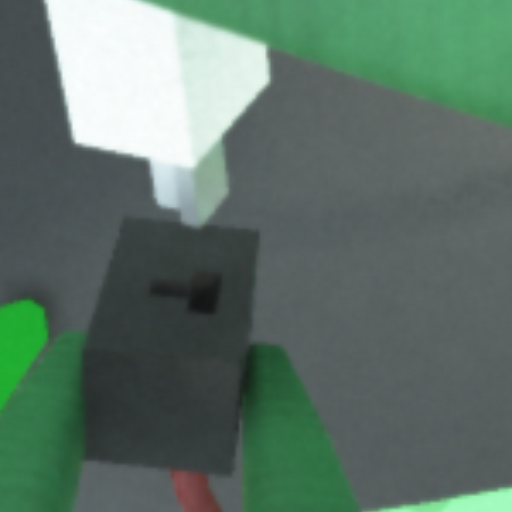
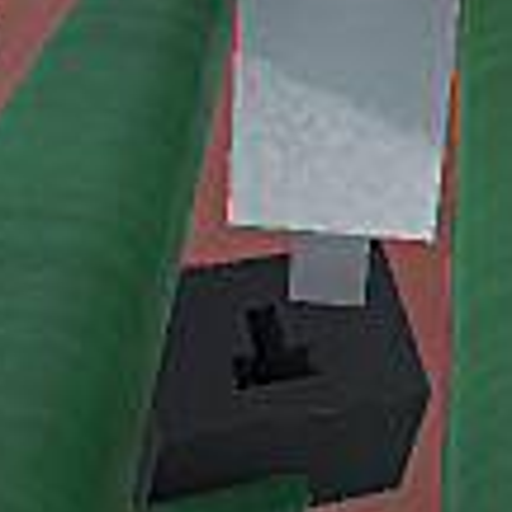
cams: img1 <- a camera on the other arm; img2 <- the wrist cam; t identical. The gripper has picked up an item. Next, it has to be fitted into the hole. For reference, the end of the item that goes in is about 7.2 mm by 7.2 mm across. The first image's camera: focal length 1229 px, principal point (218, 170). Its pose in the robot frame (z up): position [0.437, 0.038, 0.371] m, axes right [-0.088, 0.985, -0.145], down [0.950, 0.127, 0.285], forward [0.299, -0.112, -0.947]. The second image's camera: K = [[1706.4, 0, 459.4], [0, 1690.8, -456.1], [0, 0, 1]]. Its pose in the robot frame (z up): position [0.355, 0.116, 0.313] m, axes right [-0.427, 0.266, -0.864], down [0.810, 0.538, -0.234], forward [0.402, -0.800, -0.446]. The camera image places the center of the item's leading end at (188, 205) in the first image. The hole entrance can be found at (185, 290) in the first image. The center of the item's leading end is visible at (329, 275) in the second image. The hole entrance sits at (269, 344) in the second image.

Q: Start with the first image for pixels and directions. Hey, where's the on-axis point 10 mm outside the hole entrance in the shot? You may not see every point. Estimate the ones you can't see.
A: (188, 220)
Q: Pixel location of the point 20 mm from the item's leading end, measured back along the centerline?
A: (167, 60)
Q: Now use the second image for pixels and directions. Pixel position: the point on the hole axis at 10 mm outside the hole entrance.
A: (285, 281)
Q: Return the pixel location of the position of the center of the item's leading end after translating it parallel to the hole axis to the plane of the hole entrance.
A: (314, 330)
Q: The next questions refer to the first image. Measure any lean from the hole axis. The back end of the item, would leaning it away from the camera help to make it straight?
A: Yes
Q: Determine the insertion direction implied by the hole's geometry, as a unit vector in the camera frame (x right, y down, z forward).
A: [-0.05, 0.85, 0.52]
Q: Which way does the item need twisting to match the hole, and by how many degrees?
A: Counterclockwise, 21°
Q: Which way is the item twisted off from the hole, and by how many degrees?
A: Clockwise, 21°
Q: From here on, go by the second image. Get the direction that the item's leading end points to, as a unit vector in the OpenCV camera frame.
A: [-0.09, 0.91, 0.40]
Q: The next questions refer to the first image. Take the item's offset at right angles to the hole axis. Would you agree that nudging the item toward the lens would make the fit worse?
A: No
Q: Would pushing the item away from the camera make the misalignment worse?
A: Yes
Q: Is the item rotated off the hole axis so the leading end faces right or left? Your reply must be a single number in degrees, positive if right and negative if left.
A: +9
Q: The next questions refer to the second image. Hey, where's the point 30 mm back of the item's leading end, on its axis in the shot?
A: (349, 33)
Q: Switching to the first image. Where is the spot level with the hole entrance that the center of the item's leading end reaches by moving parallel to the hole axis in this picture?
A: (185, 266)
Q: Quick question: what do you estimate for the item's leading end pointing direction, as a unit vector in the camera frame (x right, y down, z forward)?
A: [0.10, 0.82, 0.56]
